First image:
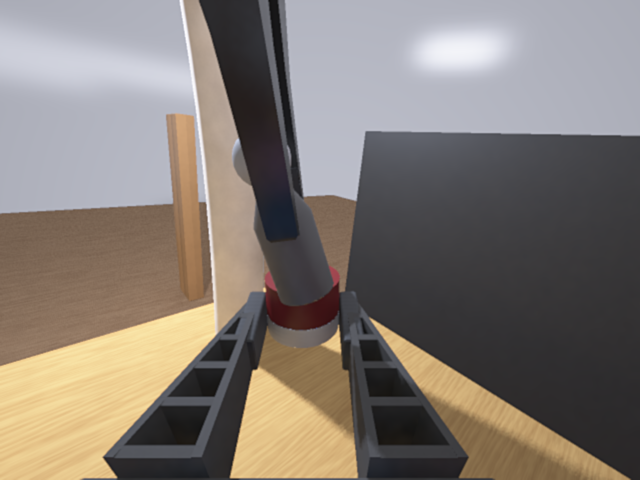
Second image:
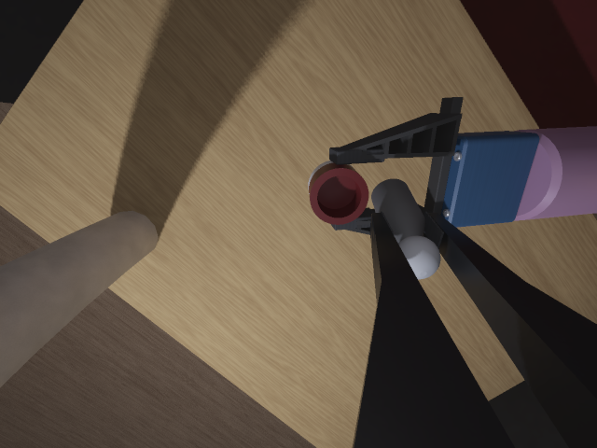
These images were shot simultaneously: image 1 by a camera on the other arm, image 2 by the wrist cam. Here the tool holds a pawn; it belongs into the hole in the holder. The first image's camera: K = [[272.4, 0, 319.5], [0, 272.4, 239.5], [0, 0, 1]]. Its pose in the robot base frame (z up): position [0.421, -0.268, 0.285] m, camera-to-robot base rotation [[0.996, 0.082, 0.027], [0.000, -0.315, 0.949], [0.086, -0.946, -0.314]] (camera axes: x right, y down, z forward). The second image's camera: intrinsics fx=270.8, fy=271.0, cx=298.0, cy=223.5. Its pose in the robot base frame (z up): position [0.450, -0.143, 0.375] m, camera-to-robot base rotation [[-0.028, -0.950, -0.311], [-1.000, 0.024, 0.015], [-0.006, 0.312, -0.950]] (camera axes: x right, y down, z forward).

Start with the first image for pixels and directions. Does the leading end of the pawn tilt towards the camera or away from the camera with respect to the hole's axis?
Towards

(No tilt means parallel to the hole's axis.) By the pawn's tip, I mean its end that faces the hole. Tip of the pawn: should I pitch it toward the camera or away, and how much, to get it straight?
Away, 3°

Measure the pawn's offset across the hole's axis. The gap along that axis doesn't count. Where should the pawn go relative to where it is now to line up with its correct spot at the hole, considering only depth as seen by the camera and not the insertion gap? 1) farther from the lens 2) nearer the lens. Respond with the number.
1

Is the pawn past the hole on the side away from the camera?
No

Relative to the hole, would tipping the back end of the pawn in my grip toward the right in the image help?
Yes

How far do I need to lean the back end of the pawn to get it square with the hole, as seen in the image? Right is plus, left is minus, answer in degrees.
16°
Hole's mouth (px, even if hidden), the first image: [302, 275]
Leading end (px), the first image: [307, 290]
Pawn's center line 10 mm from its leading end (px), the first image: [298, 263]
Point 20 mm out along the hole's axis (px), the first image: [301, 230]
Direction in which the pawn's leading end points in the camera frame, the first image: [0.28, 0.92, 0.27]
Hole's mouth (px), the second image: [339, 197]
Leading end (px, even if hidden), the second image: [389, 194]
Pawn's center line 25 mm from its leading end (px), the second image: [403, 225]
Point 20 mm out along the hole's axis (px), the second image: [345, 210]
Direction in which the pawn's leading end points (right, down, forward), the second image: [0.02, -0.64, 0.77]
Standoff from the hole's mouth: 7 mm
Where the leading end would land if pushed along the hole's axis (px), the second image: [385, 190]
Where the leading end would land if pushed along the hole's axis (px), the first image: [307, 308]

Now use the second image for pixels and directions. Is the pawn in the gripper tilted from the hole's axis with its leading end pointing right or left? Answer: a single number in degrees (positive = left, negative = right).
-1

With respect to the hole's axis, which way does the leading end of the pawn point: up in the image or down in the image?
Up

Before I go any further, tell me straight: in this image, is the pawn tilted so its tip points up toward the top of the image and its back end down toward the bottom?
Yes

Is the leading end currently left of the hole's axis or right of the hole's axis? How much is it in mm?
24 mm right

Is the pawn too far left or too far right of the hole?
right
